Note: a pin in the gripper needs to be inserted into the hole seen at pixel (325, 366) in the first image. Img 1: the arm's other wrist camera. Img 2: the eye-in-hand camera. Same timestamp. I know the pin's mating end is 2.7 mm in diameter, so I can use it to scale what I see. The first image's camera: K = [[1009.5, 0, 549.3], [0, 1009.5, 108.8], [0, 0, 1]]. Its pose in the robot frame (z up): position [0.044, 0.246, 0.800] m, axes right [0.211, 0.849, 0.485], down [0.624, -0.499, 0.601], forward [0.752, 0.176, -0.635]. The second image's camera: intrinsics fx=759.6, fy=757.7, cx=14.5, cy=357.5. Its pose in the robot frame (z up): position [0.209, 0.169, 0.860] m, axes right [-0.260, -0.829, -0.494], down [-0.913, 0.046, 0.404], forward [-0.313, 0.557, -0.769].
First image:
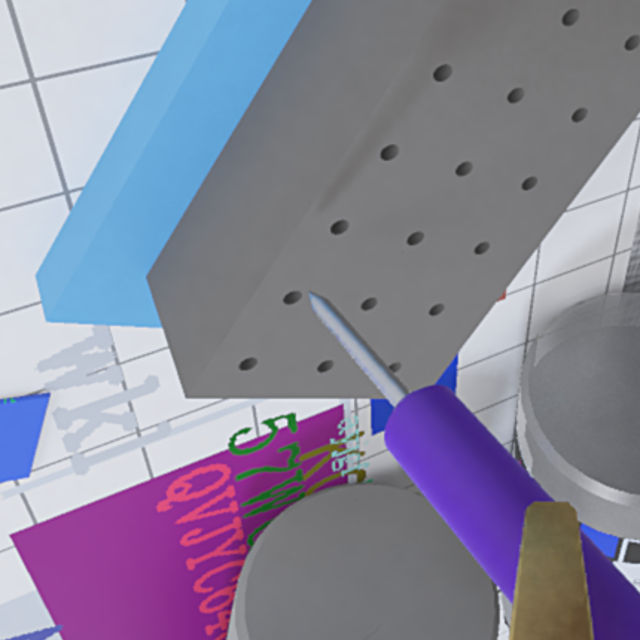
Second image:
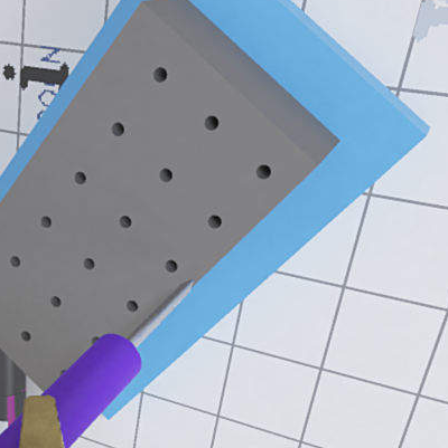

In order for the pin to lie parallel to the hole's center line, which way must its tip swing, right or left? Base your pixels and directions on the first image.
right

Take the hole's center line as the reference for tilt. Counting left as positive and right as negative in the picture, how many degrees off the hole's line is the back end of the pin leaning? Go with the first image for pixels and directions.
-10°

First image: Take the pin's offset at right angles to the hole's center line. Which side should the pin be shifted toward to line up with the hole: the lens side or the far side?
the far side

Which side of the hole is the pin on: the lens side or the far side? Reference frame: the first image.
the lens side

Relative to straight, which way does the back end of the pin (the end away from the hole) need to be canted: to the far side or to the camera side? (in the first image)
Far side
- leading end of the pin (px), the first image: (309, 292)
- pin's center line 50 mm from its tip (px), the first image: (511, 524)
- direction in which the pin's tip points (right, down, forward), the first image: [-0.61, -0.39, 0.69]
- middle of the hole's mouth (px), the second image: (211, 123)
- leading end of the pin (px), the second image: (193, 279)
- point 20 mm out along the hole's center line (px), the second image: (180, 140)
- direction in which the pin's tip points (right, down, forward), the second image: [0.61, -0.54, 0.58]
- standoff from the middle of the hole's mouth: 8.7 mm
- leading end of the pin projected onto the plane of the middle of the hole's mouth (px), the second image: (205, 267)
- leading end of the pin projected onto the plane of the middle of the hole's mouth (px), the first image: (290, 250)
